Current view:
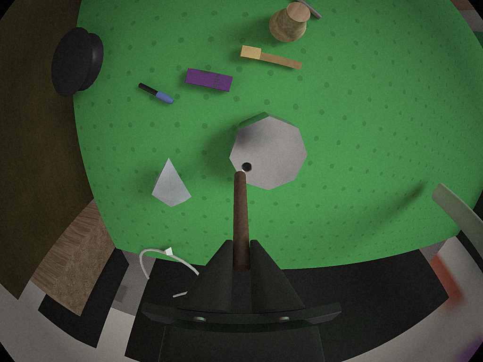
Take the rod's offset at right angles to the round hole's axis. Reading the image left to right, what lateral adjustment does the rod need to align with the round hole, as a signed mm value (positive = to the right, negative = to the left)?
+6.7 mm
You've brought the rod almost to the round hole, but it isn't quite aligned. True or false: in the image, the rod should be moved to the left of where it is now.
False
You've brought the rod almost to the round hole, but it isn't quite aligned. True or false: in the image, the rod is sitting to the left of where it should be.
True
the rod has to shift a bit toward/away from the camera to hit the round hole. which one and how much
away, 12.2 mm
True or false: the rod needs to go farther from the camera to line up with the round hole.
True
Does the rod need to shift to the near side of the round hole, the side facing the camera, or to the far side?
far
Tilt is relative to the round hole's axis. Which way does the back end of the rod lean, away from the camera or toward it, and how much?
Away from the camera, 12 degrees.
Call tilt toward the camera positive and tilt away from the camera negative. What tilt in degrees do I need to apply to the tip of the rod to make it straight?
-12°
